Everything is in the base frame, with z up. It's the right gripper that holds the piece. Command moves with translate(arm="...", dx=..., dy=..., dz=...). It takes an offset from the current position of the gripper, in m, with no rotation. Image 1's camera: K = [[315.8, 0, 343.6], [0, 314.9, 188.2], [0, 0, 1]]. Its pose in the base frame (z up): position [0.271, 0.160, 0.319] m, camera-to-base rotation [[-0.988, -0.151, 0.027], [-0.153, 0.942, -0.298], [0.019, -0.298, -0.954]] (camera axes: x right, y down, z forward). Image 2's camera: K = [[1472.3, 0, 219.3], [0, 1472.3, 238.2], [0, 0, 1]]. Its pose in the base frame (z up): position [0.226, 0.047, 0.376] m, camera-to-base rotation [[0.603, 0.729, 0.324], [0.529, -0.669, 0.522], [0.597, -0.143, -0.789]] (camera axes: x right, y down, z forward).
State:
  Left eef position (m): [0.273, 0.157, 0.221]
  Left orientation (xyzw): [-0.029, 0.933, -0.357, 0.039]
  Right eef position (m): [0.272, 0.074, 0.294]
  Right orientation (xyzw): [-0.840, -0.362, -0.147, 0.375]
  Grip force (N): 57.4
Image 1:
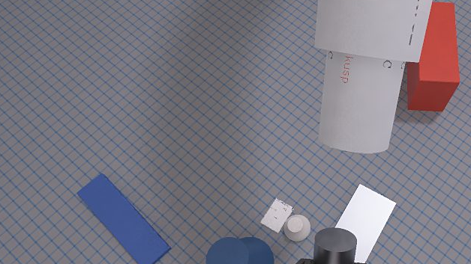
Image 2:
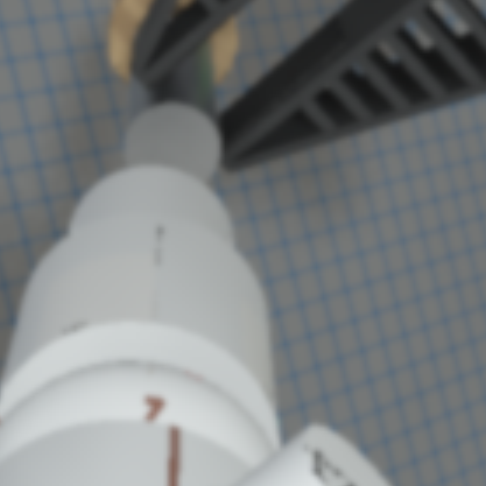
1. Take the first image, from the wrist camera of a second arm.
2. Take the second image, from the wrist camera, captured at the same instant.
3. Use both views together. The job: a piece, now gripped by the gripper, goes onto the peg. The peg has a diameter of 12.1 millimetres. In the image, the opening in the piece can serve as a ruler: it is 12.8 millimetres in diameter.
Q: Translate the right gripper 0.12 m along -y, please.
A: translate(arm="right", dx=0.000, dy=-0.120, dz=0.000)
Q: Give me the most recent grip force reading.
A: 57.4 N
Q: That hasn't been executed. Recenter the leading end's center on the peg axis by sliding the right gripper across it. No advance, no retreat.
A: translate(arm="right", dx=0.002, dy=0.001, dz=0.001)
